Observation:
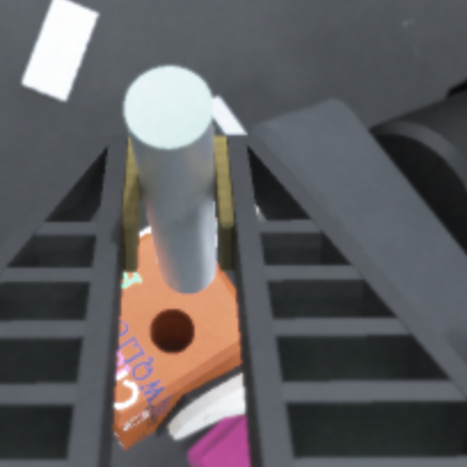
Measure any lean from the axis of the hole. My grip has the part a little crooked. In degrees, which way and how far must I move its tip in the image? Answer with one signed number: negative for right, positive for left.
2°

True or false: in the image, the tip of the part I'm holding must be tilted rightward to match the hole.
False

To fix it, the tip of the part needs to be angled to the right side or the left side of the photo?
It needs to be angled to the left side.

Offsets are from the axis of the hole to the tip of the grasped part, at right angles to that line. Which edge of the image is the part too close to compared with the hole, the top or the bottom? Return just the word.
bottom

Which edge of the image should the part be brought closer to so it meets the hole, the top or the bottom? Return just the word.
top

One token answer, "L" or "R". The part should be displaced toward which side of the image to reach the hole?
L

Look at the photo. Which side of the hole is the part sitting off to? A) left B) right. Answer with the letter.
B

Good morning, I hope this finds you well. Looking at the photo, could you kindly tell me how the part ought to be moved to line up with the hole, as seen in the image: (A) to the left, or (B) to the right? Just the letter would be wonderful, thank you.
A

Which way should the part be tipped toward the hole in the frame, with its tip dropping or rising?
dropping

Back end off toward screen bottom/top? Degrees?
Toward screen bottom, 4°

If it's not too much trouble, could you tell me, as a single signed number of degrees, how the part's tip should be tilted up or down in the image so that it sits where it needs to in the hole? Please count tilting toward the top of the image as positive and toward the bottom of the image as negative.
-4°
